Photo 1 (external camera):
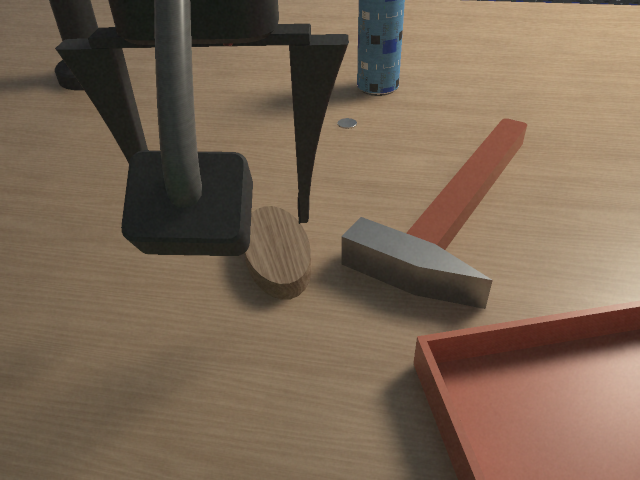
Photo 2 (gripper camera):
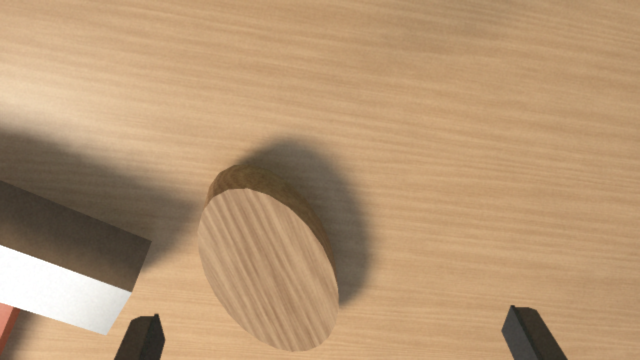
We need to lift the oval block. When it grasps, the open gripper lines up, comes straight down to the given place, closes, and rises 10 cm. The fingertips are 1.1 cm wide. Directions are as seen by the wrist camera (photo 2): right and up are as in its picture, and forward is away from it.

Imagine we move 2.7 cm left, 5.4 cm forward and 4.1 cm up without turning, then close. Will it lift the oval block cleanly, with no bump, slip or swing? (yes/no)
no

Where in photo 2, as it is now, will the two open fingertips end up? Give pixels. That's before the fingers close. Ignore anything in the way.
(140, 172) and (379, 170)
